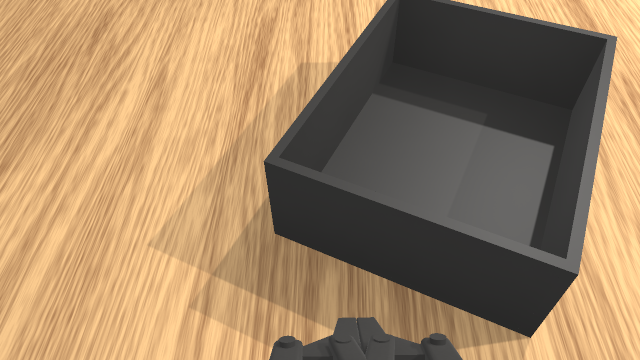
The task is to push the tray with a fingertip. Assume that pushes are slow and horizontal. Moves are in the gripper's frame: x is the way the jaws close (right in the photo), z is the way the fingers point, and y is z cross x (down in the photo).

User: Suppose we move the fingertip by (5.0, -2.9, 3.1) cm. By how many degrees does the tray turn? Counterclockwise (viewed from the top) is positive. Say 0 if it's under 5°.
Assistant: 12
